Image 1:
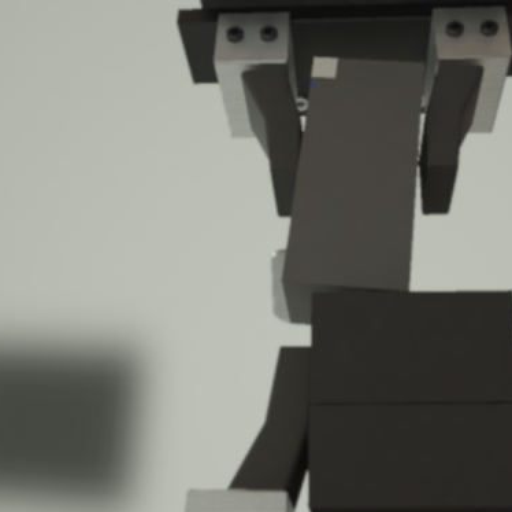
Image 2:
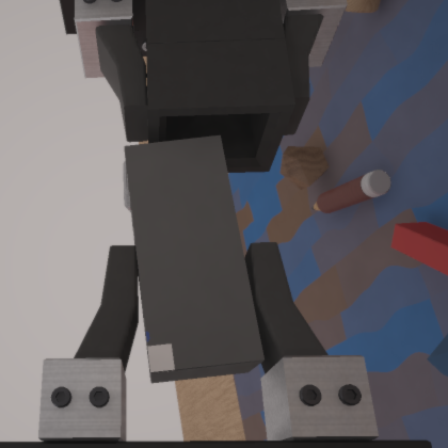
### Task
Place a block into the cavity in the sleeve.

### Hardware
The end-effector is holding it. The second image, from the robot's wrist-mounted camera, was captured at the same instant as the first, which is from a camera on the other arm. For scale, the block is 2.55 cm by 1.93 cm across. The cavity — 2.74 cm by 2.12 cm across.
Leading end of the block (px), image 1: [345, 309]
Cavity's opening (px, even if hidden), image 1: [405, 329]
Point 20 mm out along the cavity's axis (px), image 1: [401, 248]
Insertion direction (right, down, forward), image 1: [0.00, 0.92, -0.40]
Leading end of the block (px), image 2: [170, 159]
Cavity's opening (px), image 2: [214, 143]
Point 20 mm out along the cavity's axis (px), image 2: [219, 206]
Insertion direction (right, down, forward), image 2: [0.00, -0.93, 0.37]
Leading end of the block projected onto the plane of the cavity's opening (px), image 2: [170, 144]
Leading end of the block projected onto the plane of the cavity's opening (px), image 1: [345, 330]

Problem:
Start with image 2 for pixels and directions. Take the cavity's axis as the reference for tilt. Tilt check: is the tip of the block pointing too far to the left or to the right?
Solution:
left

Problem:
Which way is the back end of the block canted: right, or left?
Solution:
It's canted right.

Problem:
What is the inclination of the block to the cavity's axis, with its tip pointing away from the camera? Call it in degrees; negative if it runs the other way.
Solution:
-3

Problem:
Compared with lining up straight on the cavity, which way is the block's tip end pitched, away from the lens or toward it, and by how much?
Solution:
Toward the lens, 3°

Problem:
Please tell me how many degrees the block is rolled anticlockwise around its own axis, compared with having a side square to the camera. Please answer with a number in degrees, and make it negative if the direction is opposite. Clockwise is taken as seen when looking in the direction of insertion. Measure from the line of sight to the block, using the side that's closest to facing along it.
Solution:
-7
